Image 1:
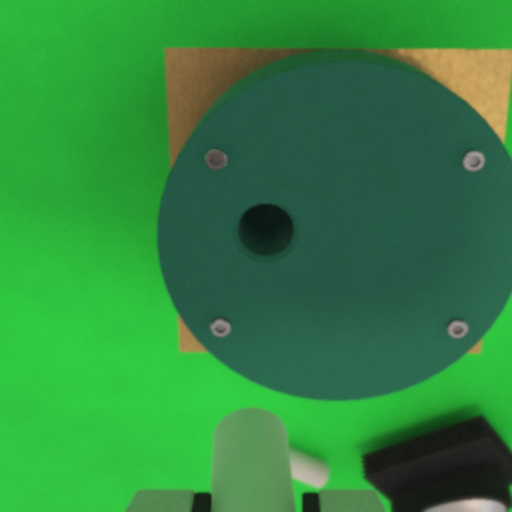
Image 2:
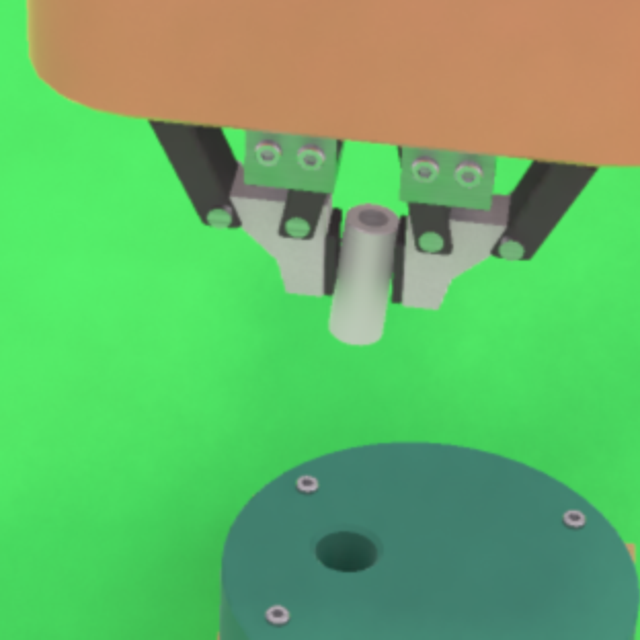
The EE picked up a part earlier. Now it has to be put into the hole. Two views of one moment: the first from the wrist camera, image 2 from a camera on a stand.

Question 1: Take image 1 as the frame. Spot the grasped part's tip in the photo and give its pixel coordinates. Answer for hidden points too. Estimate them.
(250, 438)

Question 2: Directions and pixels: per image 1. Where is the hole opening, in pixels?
(265, 232)

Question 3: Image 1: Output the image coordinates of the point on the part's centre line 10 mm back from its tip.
(252, 494)

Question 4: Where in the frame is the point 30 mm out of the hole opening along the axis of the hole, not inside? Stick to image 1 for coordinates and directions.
(260, 294)

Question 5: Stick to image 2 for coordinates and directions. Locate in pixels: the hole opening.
(346, 547)

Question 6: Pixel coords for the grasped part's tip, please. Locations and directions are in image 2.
(355, 328)

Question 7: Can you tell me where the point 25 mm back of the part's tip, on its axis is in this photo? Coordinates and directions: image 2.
(372, 225)

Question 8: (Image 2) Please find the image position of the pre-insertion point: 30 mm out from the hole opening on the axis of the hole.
(353, 435)

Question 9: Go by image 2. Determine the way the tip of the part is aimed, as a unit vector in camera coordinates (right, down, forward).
[-0.09, 0.84, 0.53]

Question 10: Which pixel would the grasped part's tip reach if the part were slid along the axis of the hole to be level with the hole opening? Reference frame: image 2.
(341, 565)

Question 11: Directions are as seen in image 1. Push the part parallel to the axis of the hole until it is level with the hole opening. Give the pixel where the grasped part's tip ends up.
(264, 255)

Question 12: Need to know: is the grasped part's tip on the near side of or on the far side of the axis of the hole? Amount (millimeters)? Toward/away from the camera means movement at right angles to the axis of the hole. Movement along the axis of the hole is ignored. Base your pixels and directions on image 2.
Near side, 6 mm

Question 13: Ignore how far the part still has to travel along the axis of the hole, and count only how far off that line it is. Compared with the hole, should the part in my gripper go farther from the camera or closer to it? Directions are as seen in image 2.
It should go farther from the camera.

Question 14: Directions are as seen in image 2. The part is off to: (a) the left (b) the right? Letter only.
a

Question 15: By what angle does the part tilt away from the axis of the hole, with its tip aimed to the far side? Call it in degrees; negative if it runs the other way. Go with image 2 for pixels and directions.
+1

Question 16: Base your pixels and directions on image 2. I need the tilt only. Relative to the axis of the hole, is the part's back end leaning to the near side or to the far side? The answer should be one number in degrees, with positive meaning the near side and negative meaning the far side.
+1

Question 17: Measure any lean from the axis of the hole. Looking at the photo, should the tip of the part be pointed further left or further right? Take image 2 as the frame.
It should be pointed further right.

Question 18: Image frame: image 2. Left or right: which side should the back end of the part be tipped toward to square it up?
Left

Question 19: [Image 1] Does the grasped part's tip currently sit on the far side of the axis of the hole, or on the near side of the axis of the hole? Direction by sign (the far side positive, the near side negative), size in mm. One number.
+6
